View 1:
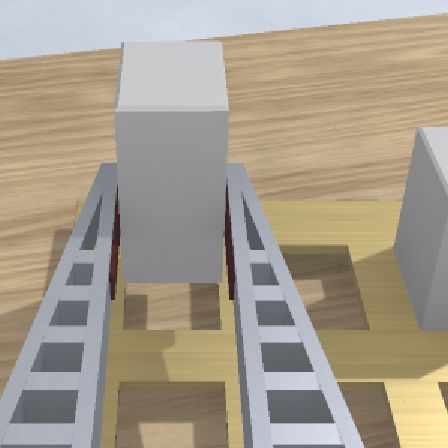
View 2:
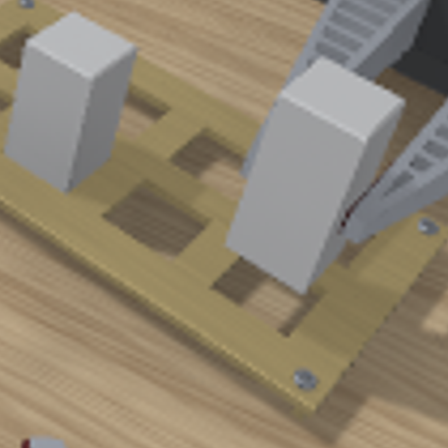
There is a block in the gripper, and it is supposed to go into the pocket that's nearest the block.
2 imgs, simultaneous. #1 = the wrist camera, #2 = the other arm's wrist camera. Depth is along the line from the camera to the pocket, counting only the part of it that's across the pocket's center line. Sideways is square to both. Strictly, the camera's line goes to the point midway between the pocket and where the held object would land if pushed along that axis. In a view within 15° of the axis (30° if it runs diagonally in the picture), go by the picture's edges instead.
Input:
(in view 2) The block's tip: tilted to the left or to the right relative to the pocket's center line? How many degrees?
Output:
0.5° left

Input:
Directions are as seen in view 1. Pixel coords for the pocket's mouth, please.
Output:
(172,284)

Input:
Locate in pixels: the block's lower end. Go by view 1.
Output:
(172,242)

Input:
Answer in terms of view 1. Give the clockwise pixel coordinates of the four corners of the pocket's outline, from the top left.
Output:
(128,244), (215,245), (221,329), (122,329)

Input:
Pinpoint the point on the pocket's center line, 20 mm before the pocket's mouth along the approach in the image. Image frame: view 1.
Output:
(172,224)

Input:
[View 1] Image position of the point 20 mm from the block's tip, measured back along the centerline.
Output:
(172,178)

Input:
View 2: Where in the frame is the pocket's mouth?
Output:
(268,288)

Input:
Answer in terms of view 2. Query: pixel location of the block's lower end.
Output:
(282,249)

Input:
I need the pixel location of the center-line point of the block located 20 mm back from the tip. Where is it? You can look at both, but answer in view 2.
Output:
(306,190)

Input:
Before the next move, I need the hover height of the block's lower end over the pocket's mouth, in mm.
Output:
14.0

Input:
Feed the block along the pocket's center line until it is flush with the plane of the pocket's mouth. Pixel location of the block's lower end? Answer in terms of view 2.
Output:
(267,289)

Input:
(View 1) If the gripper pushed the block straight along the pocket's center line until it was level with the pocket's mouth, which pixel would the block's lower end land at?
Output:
(172,283)

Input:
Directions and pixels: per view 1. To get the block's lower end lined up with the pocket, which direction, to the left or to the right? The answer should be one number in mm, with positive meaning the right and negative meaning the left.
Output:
-0.1

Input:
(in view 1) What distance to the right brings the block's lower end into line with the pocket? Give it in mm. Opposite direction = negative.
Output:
-0.1
